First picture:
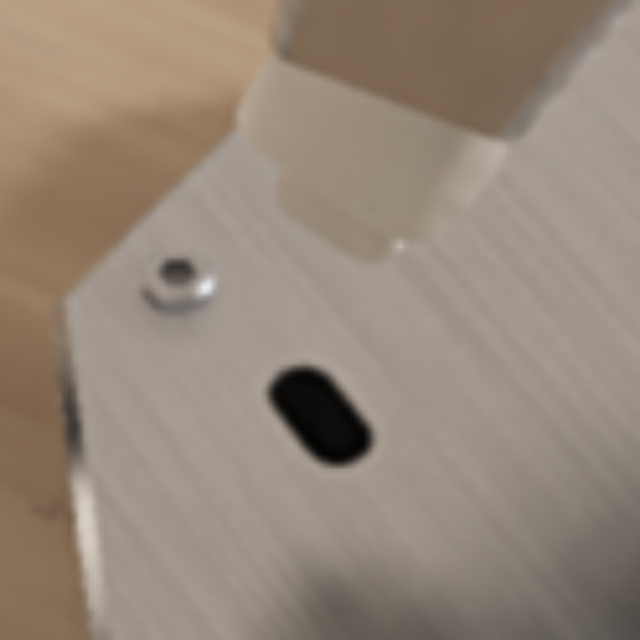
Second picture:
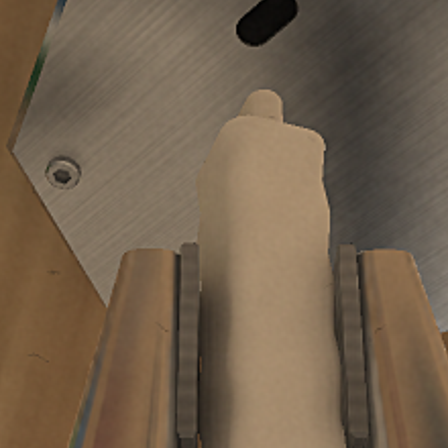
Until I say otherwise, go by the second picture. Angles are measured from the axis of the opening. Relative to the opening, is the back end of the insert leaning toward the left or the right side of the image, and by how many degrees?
Toward the right side, 4 degrees

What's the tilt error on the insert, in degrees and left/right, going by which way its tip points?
4° left

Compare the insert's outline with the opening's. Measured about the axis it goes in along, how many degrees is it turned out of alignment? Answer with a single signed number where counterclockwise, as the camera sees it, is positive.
+26 degrees

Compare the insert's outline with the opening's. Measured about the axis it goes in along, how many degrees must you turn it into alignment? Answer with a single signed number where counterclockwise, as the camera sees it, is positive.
-26 degrees

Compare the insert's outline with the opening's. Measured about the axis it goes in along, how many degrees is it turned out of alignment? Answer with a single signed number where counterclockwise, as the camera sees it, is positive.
+26 degrees

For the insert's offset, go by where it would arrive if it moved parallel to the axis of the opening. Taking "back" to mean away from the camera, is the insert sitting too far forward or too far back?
too far back

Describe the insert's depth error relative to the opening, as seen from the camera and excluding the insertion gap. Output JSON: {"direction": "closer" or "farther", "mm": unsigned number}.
{"direction": "farther", "mm": 1.2}

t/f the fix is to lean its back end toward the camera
true

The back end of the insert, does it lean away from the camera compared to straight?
Yes

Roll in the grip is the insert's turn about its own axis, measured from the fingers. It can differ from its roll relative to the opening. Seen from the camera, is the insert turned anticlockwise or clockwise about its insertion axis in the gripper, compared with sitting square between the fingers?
Clockwise

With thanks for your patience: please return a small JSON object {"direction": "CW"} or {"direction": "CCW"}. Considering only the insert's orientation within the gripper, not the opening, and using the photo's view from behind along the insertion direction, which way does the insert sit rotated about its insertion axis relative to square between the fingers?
{"direction": "CW"}

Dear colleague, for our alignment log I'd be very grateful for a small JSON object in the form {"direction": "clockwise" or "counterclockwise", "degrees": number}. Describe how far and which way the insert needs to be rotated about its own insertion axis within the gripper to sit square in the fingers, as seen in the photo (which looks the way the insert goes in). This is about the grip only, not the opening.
{"direction": "counterclockwise", "degrees": 19}
